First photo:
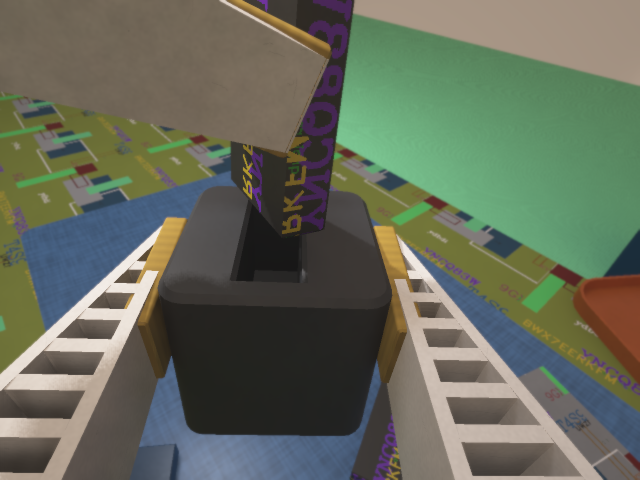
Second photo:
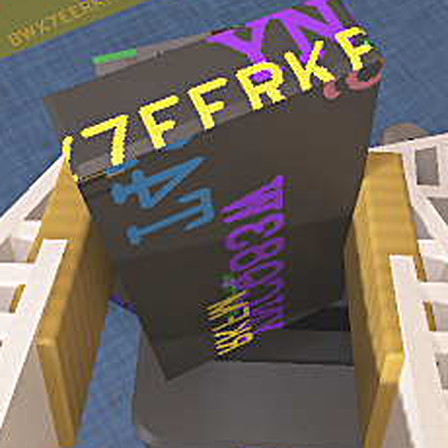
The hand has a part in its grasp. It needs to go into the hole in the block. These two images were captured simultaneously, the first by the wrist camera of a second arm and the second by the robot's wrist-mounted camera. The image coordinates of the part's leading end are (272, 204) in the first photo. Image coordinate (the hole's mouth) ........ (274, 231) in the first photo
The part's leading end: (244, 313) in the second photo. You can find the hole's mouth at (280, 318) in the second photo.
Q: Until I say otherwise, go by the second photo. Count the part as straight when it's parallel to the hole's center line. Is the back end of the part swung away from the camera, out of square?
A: Yes
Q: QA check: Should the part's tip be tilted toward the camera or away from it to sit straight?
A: The tip should be tilted 2° away from the camera.
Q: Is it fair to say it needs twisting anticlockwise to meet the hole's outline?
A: No
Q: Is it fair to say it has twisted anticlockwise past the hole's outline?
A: Yes
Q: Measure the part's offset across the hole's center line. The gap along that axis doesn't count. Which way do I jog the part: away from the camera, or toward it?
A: away
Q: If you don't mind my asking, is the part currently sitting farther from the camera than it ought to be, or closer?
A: closer
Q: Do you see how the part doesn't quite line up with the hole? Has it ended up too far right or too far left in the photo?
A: It's ended up too far left.
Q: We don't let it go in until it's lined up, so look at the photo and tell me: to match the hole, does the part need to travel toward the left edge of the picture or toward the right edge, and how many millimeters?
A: Toward the right edge, 6.6 mm
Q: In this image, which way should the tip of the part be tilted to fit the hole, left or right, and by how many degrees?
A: Left, 2 degrees
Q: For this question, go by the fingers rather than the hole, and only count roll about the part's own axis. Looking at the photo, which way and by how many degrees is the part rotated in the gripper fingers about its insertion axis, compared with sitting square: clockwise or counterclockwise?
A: counterclockwise, 27°
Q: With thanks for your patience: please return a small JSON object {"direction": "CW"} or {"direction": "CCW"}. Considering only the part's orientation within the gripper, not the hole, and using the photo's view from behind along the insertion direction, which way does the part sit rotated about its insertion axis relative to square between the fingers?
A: {"direction": "CCW"}
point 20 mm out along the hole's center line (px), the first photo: (274, 157)
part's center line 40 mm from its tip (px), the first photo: (281, 36)
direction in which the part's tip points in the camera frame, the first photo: [-0.09, 0.85, 0.51]
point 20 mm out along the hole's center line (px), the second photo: (284, 278)
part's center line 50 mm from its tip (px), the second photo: (226, 166)
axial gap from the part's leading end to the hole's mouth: 4.0 mm
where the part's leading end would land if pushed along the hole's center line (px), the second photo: (244, 320)
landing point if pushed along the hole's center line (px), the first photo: (272, 217)
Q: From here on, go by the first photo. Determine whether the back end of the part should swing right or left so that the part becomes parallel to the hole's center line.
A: left
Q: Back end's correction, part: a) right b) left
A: b
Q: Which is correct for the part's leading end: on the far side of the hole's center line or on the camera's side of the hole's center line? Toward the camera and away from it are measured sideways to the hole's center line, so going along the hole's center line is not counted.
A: far side
